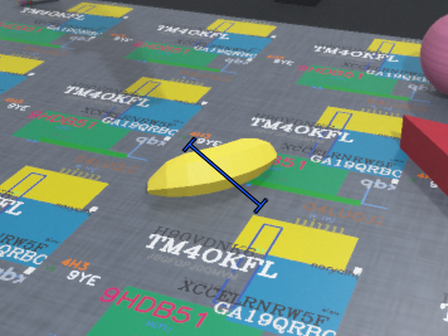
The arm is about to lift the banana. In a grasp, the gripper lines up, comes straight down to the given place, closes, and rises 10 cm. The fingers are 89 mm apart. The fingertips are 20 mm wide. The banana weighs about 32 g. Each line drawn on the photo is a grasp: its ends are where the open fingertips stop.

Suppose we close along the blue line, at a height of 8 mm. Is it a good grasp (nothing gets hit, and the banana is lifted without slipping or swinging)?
Yes
